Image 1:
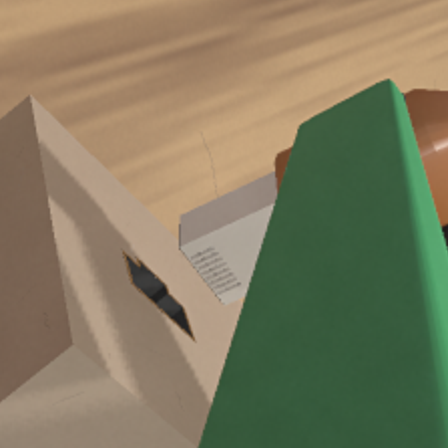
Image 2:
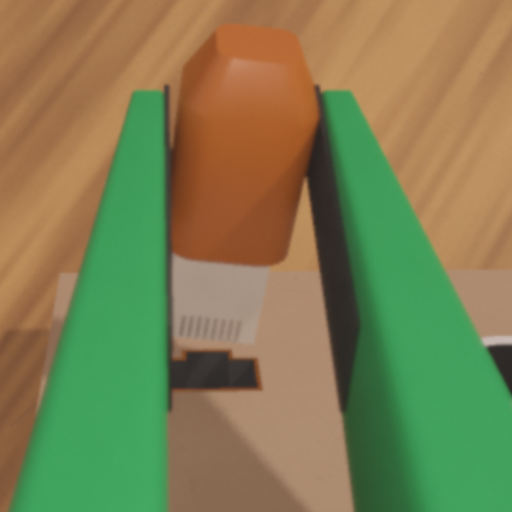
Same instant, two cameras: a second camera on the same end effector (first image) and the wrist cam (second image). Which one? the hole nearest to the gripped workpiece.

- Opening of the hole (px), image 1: [159, 296]
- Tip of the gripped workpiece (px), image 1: [200, 261]
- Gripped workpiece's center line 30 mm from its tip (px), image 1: [406, 167]
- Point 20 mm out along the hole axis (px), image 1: [276, 203]
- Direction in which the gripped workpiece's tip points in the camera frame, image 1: [-0.89, 0.40, 0.21]
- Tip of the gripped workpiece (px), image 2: [207, 324]
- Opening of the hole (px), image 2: [208, 374]
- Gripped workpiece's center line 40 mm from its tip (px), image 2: [256, 52]
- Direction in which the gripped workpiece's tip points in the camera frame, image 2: [-0.11, 0.81, 0.57]
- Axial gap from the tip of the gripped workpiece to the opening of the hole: 7 mm
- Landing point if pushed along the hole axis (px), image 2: [206, 374]
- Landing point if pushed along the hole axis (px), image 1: [157, 295]
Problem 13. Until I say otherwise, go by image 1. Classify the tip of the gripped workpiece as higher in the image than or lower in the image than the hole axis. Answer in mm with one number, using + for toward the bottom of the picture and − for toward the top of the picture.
0
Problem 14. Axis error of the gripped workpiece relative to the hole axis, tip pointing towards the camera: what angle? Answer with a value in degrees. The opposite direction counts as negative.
-8.2
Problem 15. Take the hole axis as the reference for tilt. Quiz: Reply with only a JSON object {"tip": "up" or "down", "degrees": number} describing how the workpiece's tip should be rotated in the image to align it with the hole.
{"tip": "down", "degrees": 13.2}
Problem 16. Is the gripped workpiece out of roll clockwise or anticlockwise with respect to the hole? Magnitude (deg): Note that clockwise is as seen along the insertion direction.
0.0°
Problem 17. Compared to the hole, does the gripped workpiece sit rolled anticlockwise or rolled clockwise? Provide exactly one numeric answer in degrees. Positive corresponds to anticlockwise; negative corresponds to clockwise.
0.0
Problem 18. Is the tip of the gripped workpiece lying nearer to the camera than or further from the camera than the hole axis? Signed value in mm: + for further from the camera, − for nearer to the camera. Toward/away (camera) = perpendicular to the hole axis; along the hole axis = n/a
0
